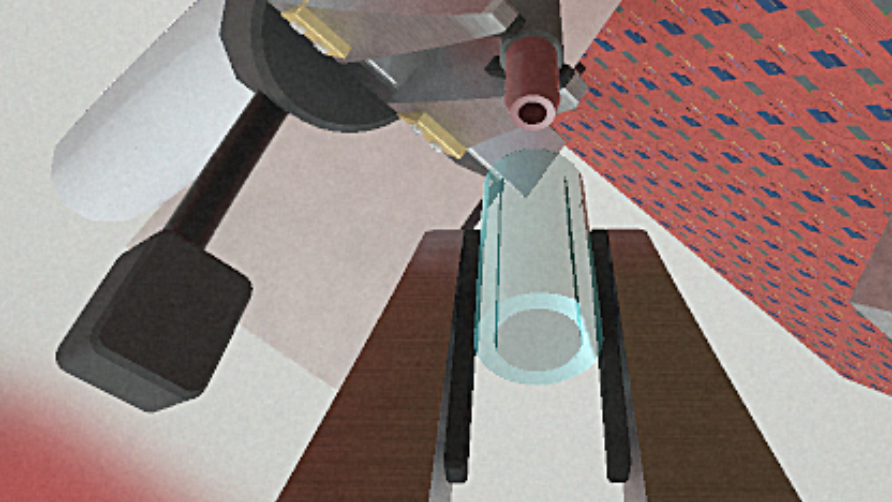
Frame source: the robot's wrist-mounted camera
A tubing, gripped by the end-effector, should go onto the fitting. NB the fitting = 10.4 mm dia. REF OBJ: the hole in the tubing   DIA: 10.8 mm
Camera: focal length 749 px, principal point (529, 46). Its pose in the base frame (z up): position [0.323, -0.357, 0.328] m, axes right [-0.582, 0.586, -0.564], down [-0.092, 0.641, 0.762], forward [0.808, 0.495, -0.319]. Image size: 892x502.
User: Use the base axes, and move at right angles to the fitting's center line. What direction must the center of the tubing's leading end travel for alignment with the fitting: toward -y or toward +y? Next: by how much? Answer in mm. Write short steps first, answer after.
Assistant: Move to the right ≈ 0.0 mm, along [-0.58, 0.58, -0.57]
Move away from the viewer ≈ -0.2 mm, along [0.36, 0.82, 0.45]
y: 0.0 × 0.58 + -0.2 × 0.82 = -0.2 mm
=> -y, 0.2 mm

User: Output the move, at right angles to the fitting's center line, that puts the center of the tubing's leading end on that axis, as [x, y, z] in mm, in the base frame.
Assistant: [0.0, -0.1, -0.1]

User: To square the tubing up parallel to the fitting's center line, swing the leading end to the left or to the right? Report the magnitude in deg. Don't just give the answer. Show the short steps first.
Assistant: Leading end at (533, 189)
20 mm back along its center line: (536, 281)
If it were straight, that would be at (535, 293)
The difference has a component of 1.8 px to the right
At about 7.39 px/mm, that's 1.8 / 7.39 = 0.2 mm
Its back end leans asin(0.2 / 20) = 1° that way, so its leading end points to the left
=> right, 1°

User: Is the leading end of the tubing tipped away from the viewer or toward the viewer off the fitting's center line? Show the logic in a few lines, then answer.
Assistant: Leading end at (533, 189)
20 mm back along its center line: (536, 281)
If it were straight, that would be at (535, 293)
The difference has a component of 10.7 px toward the viewer
At about 4.87 px/mm, that's 10.7 / 4.87 = 2.2 mm
Its back end leans asin(2.2 / 20) = 6° that way, so its leading end points away from the viewer
=> away

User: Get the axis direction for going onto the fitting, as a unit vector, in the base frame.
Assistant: [0.73, 0.06, -0.68]

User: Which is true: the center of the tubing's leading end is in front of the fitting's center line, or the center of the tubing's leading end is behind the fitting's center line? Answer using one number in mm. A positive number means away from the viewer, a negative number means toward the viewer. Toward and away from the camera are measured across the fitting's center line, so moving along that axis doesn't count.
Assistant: 0.2

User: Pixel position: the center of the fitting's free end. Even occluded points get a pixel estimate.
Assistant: (532, 113)

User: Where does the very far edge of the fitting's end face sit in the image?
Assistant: (532, 130)

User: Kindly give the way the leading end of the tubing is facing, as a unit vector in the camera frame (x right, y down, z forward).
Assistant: [-0.02, -0.45, 0.89]

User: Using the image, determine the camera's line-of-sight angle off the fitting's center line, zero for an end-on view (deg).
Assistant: 38°

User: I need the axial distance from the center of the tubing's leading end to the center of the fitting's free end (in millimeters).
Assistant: 19.1 mm

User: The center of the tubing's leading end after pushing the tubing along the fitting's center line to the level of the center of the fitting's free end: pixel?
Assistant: (532, 113)
